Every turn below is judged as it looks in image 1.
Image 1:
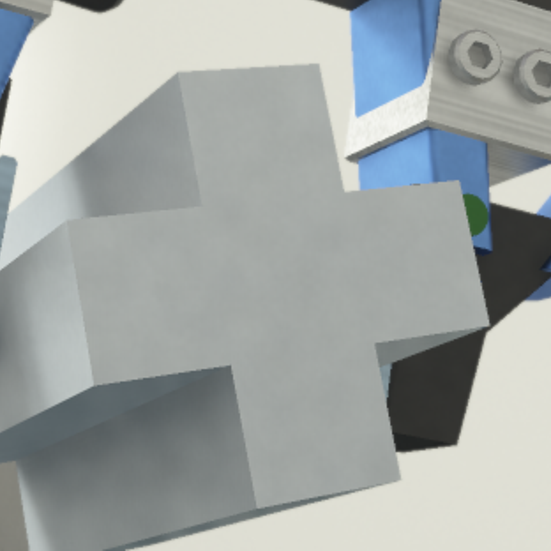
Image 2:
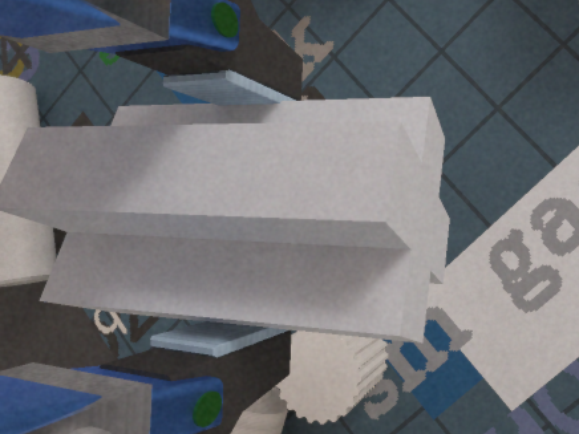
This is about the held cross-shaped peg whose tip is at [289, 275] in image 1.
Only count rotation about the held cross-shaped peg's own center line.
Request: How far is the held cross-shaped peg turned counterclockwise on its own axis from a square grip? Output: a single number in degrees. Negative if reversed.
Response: 19
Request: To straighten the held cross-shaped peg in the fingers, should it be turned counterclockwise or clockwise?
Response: clockwise
